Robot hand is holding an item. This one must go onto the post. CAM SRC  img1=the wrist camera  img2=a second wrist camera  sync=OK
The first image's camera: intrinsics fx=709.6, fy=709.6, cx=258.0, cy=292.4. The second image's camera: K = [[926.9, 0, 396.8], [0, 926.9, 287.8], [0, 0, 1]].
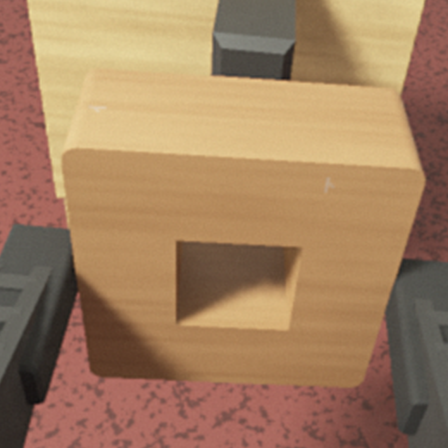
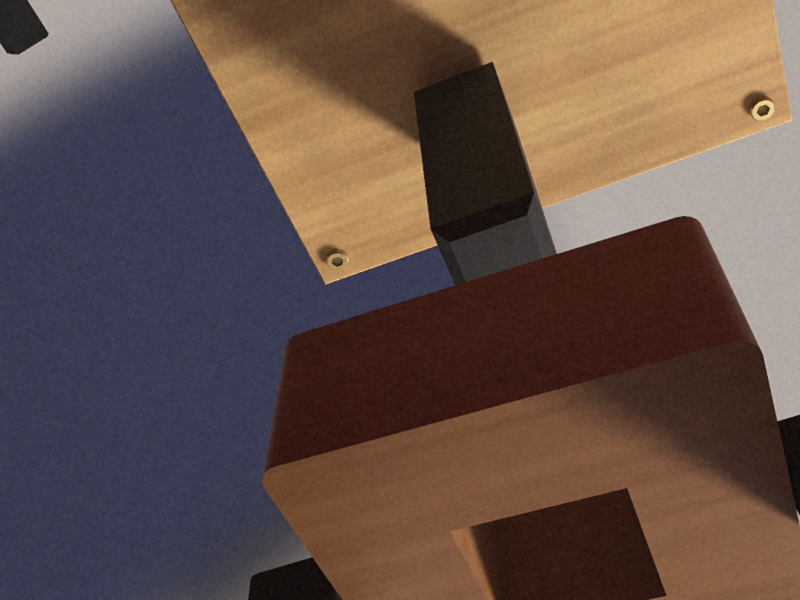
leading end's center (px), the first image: x=236, y=203
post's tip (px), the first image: x=250, y=79
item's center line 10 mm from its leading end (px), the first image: x=236, y=245
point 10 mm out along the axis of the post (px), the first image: x=248, y=106
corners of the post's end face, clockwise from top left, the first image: x=221, y=48, x=283, y=54, x=277, y=109, x=218, y=103
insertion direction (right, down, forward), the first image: [0.04, -0.71, 0.70]
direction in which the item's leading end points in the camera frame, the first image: [-0.01, -0.72, 0.70]
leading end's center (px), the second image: x=539, y=425
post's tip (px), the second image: x=500, y=260
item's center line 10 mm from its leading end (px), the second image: x=550, y=493
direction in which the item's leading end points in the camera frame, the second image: [0.01, -0.59, 0.81]
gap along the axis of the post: 36.5 mm
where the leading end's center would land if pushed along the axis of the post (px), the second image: x=499, y=251
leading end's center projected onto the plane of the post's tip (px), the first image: x=247, y=87

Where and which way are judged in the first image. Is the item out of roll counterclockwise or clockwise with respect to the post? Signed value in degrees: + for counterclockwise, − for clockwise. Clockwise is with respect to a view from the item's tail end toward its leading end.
0

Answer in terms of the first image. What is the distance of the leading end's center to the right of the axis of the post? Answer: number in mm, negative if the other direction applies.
-0.4

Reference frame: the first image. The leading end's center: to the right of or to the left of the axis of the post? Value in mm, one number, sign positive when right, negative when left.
-0.4

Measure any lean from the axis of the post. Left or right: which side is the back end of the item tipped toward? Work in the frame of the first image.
Right

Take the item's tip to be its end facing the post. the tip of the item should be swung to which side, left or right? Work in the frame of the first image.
right

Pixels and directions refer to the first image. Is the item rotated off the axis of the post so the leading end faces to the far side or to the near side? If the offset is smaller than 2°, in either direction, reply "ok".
ok

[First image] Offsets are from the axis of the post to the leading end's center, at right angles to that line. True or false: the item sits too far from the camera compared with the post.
True

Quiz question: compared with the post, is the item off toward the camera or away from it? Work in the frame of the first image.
Away from it

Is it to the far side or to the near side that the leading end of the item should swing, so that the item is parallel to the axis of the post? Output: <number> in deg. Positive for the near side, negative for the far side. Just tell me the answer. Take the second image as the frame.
0

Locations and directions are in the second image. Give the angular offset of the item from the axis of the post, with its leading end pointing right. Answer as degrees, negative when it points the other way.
3

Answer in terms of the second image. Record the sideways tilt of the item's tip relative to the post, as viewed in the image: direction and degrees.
Right, 3°
